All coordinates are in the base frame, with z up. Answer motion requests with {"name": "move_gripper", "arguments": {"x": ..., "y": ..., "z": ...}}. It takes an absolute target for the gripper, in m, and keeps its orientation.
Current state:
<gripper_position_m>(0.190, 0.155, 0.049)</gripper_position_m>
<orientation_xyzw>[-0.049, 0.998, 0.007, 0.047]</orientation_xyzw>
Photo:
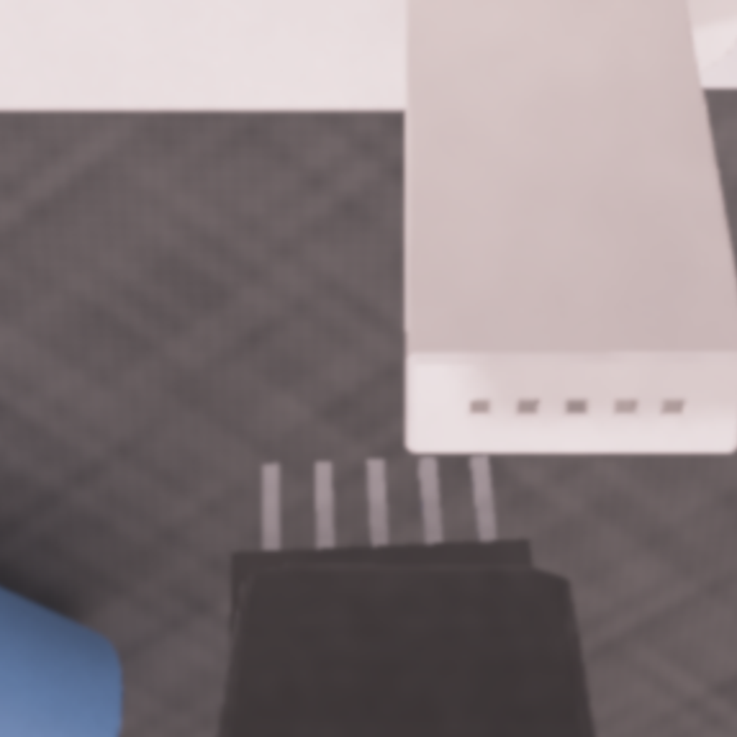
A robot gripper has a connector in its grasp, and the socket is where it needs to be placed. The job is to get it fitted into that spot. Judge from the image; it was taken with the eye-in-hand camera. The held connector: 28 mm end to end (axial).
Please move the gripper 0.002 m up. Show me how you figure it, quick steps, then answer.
Now at (0.190, 0.155, 0.049)
Move by (0.000, 0.000, 0.002)
x: 0.190 + 0.000 = 0.190
y: 0.155 + 0.000 = 0.155
z: 0.049 + 0.002 = 0.051
Final answer: {"name": "move_gripper", "arguments": {"x": 0.190, "y": 0.155, "z": 0.051}}
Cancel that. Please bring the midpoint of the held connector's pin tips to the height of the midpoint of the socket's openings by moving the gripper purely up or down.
{"name": "move_gripper", "arguments": {"x": 0.190, "y": 0.155, "z": 0.042}}
